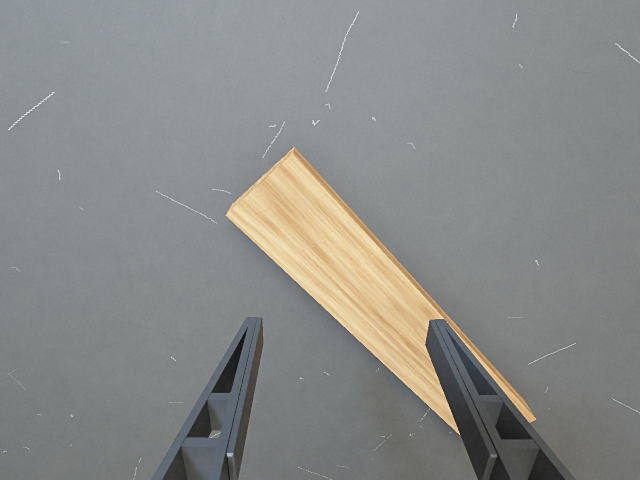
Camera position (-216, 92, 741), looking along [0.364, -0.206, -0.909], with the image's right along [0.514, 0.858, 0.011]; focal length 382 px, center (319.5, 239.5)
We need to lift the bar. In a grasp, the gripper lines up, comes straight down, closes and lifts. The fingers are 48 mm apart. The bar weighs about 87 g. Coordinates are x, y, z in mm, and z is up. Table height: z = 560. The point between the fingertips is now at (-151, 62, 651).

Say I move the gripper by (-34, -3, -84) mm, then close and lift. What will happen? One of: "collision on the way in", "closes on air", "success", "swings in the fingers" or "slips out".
slips out

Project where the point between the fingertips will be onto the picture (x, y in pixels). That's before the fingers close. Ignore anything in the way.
(291, 167)

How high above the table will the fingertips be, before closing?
6 mm
